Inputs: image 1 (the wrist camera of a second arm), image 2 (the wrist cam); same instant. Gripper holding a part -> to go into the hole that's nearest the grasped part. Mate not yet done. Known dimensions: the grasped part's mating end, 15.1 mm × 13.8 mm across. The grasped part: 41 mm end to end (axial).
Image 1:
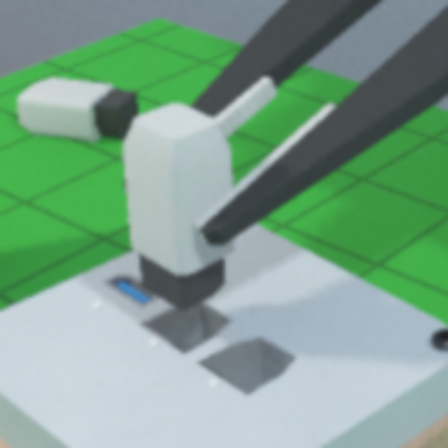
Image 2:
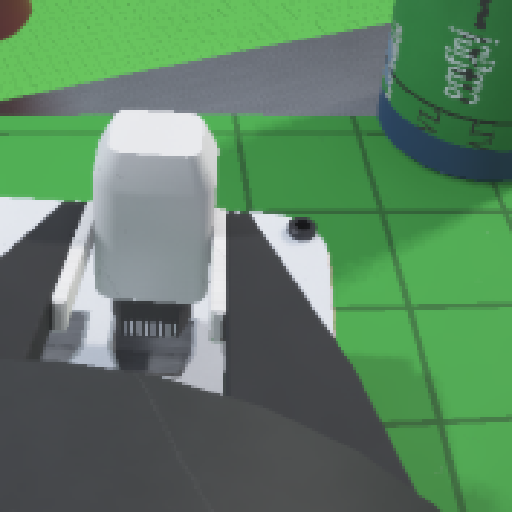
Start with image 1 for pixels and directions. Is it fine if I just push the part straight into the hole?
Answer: Yes. It's lined up and straight, so guide it straight in.
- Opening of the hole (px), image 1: (189, 324)
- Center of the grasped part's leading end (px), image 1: (187, 287)
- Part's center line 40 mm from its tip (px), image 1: (175, 126)
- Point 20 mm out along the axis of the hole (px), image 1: (183, 247)
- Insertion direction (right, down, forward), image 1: [-0.01, 0.94, 0.34]
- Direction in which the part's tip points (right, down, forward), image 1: [-0.01, 0.94, 0.34]
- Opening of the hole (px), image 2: (151, 344)
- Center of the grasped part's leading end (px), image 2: (152, 310)
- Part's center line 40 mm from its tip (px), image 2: (156, 139)
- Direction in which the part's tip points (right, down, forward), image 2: [-0.01, 0.77, 0.64]
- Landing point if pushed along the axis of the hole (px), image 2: (151, 344)
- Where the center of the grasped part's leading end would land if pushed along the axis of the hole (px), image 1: (189, 324)
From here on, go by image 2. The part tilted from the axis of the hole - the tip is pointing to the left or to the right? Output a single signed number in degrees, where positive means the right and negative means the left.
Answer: 0
